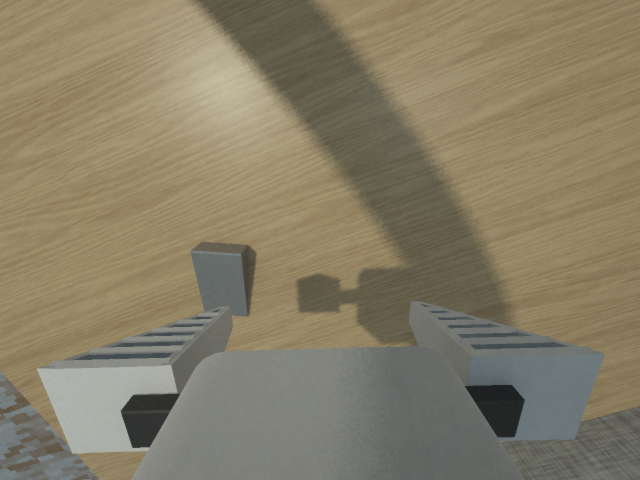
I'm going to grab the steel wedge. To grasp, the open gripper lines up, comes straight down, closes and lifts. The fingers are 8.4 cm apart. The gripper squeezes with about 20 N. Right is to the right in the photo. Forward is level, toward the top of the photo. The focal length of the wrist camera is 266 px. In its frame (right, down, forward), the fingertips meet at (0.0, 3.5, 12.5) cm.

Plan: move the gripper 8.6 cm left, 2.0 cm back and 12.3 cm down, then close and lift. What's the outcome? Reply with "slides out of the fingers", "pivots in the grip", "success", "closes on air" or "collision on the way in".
success

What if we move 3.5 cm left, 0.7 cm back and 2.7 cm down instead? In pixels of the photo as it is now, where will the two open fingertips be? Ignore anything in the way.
(186, 300) and (332, 296)

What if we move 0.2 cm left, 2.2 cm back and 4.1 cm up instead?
(197, 438) and (438, 431)

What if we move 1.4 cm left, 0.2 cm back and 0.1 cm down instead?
(203, 318) and (380, 314)

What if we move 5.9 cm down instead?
(258, 267) and (381, 264)

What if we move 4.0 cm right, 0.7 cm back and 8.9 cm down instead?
(316, 260) and (421, 258)

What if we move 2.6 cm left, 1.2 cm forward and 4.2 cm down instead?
(207, 260) and (345, 257)

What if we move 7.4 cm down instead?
(262, 258) and (376, 255)
